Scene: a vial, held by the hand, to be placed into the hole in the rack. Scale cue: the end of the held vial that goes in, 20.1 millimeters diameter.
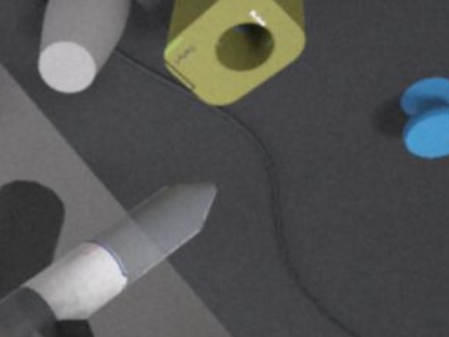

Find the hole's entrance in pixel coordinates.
(244, 49)

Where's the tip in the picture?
(210, 188)

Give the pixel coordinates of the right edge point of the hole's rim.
(273, 47)

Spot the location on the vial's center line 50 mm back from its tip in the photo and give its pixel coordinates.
(120, 253)

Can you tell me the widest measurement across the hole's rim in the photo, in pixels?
59 px

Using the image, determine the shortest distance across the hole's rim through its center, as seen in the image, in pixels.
47 px

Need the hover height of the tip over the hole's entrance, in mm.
56 mm

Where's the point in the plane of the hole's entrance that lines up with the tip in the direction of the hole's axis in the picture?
(219, 98)

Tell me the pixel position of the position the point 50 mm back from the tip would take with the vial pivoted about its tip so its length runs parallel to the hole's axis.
(200, 294)

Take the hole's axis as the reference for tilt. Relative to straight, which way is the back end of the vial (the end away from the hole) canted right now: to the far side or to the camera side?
Camera side

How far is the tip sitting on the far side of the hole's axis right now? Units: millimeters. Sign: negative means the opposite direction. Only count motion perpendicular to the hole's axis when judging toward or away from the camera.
23

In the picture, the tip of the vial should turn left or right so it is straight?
left

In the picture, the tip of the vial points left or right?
right

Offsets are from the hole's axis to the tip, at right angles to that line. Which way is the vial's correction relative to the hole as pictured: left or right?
Right

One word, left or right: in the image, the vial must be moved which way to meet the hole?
right
